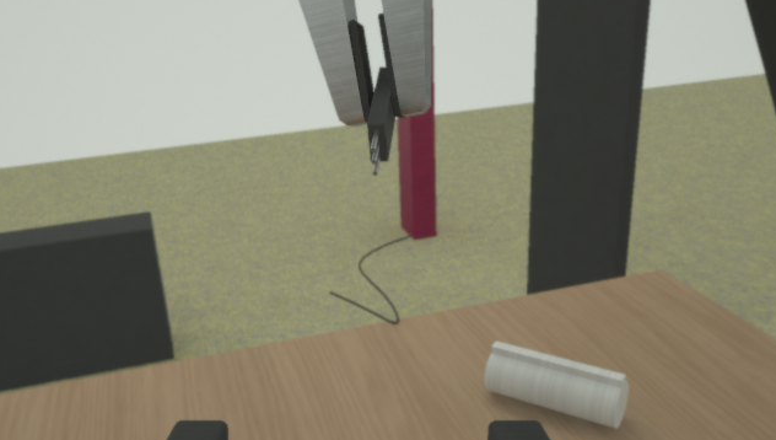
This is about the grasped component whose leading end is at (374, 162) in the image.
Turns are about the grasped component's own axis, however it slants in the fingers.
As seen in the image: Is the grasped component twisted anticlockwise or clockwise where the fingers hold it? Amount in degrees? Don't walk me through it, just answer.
clockwise, 11°
